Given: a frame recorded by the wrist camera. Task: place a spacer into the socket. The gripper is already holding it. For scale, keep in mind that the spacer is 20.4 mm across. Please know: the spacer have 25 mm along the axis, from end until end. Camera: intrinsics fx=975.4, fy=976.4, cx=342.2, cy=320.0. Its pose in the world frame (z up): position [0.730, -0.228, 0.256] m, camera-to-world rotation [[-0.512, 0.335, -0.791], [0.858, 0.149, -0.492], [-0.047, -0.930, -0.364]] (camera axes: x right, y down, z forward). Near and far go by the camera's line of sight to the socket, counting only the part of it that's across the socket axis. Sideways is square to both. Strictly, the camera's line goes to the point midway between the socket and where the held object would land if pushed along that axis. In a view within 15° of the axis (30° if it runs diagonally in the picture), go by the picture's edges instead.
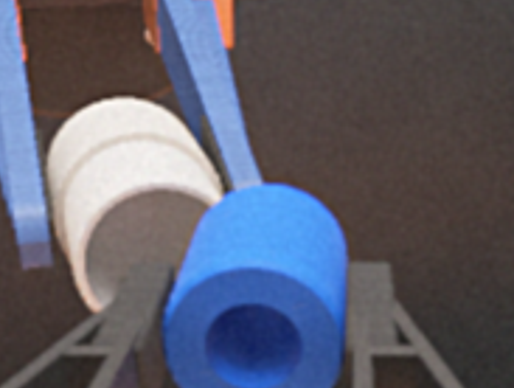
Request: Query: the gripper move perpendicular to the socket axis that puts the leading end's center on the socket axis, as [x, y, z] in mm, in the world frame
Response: [9.6, -8.8, -2.9]
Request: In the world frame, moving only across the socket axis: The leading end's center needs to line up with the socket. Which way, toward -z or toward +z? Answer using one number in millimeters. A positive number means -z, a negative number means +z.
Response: +2.9
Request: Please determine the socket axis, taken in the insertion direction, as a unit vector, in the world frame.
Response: [-0.66, -0.75, 0.09]
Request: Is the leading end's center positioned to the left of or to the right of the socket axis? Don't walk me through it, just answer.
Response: Right
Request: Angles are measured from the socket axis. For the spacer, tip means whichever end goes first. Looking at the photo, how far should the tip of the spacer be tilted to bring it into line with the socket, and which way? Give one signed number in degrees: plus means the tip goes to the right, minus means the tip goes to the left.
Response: -17°
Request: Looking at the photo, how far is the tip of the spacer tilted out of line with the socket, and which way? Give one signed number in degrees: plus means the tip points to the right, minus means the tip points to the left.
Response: 17°
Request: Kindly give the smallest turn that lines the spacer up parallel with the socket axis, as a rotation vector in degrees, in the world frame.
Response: [1, 1, 18]
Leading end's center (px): (269, 258)
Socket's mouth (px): (160, 260)
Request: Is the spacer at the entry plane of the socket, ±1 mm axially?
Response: No
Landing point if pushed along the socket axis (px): (249, 229)
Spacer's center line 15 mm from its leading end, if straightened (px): (300, 304)
